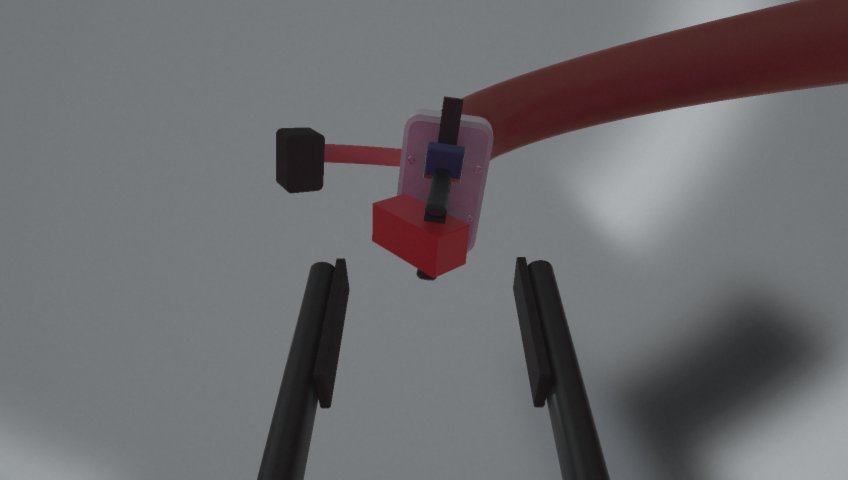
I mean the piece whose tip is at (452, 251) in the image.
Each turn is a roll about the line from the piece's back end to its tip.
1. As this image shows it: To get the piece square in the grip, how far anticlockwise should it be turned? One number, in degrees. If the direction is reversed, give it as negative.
-5
